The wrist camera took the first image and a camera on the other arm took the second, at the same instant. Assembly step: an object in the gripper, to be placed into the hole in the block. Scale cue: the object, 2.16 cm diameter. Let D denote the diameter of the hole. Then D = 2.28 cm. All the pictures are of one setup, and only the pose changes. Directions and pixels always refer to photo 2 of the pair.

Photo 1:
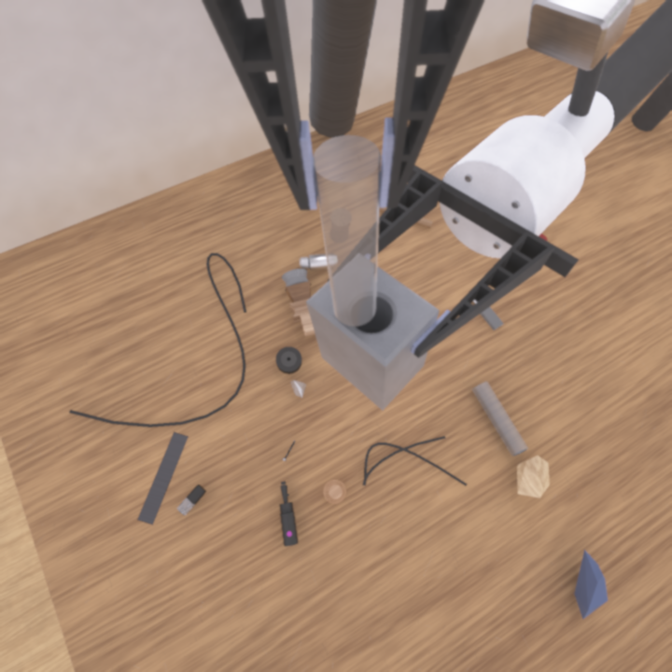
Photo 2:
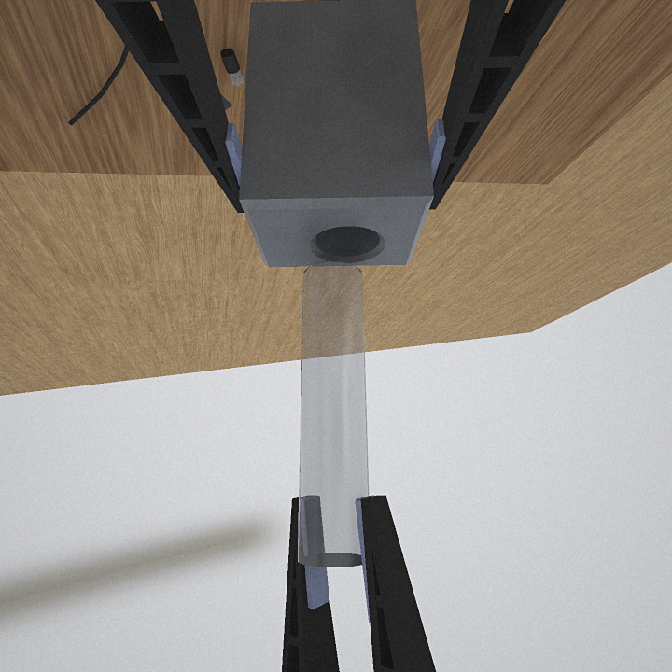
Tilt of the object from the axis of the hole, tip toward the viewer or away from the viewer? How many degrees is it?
2° away
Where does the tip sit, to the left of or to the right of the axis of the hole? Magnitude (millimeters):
5.4 mm left
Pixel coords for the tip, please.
(332, 273)
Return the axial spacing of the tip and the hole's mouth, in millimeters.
7.0

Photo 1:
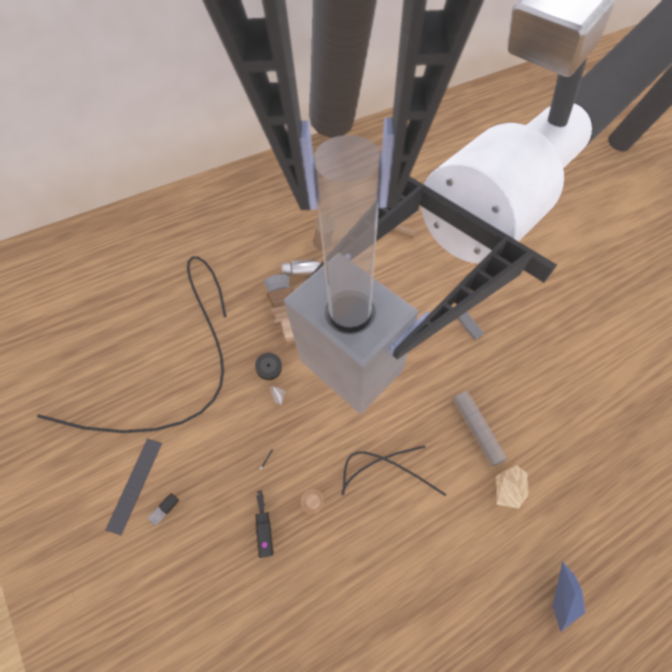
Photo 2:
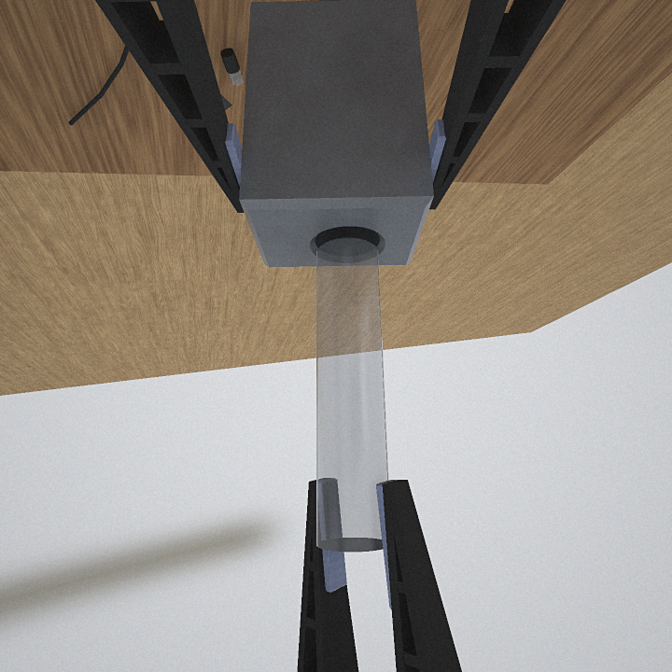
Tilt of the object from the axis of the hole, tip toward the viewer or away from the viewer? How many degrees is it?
0°
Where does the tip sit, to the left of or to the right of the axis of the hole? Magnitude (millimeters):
0.2 mm left
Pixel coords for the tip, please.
(347, 251)
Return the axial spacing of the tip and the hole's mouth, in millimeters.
2.1
